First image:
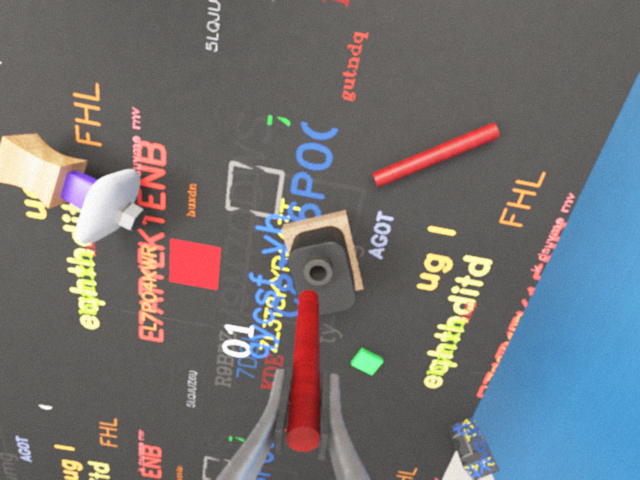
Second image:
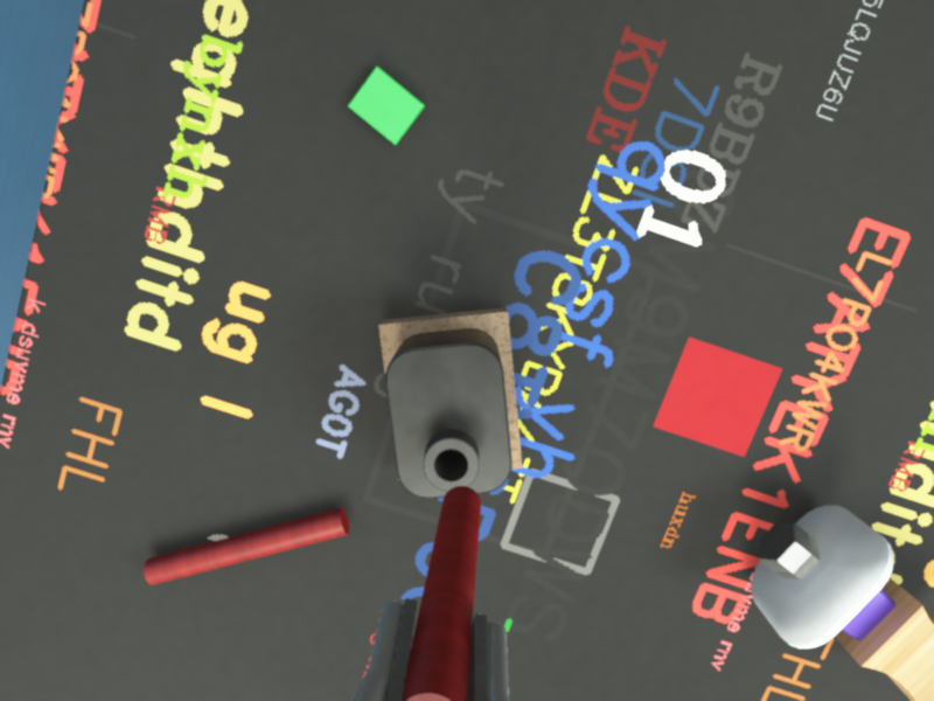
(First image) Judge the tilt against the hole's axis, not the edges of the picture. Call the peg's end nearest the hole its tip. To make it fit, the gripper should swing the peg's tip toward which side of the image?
Right
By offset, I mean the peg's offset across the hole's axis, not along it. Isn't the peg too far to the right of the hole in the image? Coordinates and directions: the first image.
No
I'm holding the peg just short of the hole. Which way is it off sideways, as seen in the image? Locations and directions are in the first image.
Left.
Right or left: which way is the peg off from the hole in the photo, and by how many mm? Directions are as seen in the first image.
Left, 3.7 mm
